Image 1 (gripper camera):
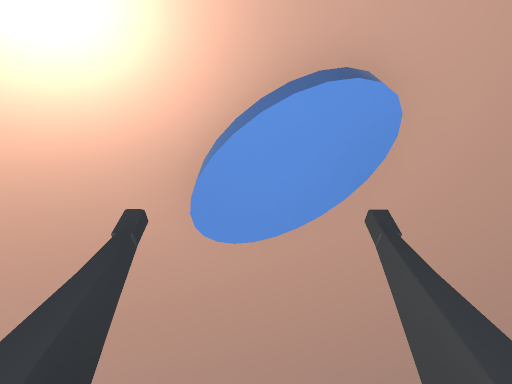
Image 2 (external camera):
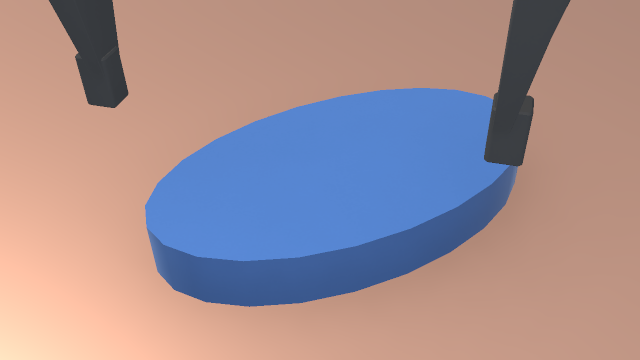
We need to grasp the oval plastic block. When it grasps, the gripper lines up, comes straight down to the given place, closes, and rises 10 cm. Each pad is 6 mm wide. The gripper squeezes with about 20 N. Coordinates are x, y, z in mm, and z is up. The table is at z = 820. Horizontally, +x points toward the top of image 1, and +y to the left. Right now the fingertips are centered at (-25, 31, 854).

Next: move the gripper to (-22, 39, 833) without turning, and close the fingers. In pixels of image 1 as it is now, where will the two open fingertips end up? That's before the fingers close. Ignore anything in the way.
(144, 185) and (341, 185)

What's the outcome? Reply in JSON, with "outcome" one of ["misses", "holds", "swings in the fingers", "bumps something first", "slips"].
{"outcome": "bumps something first"}
